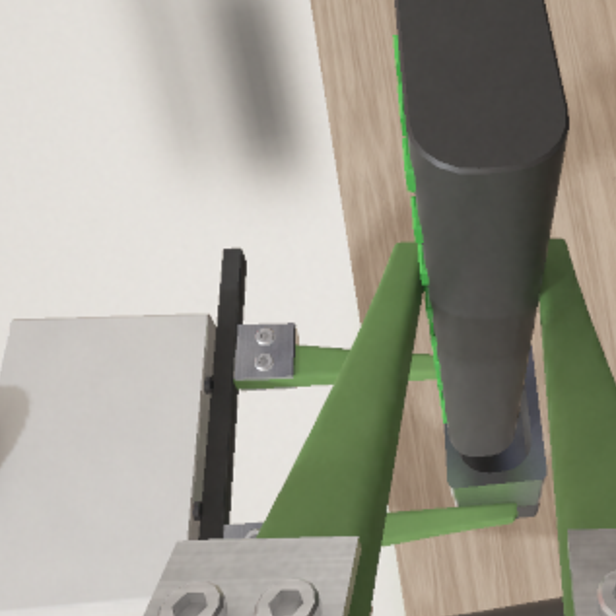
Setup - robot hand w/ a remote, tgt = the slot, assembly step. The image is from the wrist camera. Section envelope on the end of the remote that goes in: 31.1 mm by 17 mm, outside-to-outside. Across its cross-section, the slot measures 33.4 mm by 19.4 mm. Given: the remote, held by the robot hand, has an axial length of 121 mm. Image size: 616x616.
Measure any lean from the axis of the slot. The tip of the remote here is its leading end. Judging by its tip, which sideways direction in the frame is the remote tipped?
Left

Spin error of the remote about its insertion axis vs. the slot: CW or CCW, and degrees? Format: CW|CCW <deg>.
CCW 2

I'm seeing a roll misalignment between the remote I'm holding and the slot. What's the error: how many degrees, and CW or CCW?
2° CCW

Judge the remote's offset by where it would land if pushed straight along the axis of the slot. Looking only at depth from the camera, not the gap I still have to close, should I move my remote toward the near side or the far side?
Toward the near side.

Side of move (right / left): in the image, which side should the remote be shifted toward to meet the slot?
Right

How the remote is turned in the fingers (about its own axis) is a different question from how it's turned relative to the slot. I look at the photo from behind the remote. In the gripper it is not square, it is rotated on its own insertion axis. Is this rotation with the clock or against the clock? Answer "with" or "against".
against

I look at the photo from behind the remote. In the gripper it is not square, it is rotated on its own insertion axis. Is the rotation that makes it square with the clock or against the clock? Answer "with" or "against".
with
